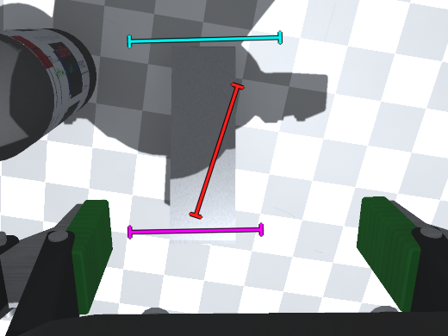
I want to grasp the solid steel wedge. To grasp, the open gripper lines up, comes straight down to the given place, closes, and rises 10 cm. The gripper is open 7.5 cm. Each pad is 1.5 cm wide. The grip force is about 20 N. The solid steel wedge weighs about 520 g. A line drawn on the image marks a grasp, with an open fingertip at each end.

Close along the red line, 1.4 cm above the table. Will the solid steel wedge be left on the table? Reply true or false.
true
